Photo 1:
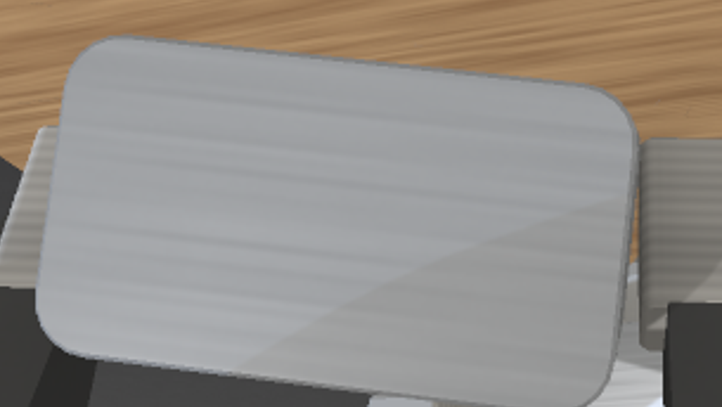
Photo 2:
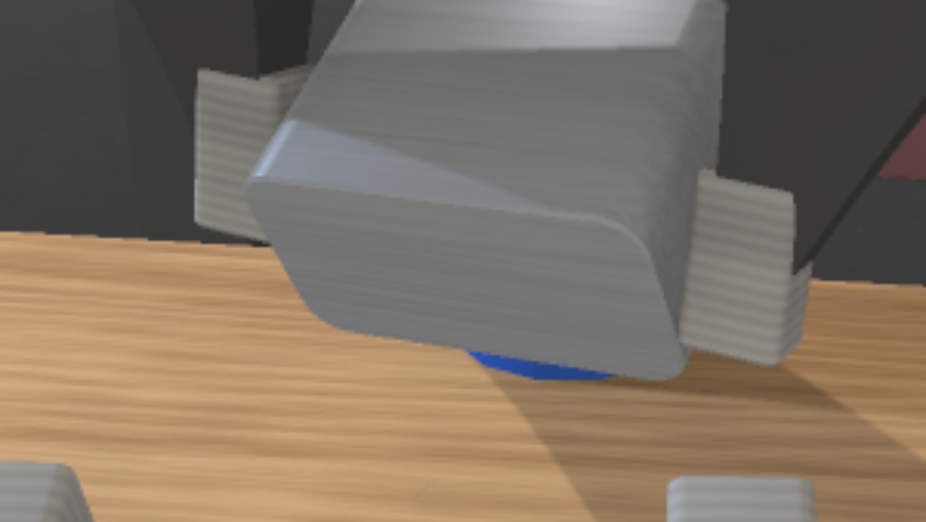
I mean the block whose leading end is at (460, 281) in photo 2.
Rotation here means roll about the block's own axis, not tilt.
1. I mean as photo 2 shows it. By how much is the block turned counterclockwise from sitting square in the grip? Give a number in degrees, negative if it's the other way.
5
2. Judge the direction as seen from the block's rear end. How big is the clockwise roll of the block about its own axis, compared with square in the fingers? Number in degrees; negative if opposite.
5
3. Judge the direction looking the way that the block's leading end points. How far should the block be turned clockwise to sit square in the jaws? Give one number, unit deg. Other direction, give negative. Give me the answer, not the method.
-5
